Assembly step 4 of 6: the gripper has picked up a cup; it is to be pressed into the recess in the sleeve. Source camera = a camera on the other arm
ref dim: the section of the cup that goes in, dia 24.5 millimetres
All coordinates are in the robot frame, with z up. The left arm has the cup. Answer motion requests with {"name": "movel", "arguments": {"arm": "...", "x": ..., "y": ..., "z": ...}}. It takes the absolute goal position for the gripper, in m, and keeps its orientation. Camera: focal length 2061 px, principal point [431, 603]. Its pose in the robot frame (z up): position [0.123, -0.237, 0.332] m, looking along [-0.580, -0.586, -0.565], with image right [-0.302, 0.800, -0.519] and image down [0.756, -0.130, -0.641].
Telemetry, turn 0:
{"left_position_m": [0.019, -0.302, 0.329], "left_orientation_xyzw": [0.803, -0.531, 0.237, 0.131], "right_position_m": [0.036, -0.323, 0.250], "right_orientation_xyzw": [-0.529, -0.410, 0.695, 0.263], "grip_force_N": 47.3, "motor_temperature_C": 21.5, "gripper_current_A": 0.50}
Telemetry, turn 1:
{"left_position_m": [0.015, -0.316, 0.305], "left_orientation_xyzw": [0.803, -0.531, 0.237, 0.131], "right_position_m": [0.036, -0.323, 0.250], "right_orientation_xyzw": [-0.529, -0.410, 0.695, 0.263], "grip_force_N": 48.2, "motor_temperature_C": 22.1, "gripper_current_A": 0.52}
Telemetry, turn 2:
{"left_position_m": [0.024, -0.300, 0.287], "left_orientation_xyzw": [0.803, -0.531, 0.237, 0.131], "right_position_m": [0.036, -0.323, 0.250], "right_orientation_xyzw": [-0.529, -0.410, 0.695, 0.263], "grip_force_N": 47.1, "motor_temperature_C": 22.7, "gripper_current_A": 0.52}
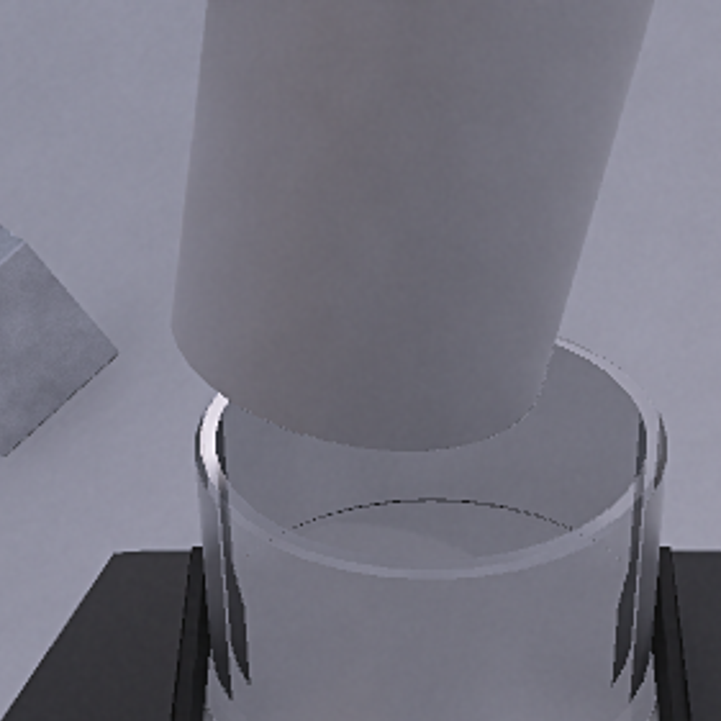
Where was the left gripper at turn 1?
[0.015, -0.316, 0.305]

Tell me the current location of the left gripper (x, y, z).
[0.024, -0.300, 0.287]

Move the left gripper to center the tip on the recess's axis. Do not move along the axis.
{"name": "movel", "arguments": {"arm": "left", "x": 0.023, "y": -0.296, "z": 0.285}}

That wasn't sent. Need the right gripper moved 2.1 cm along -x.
{"name": "movel", "arguments": {"arm": "right", "x": 0.015, "y": -0.323, "z": 0.250}}
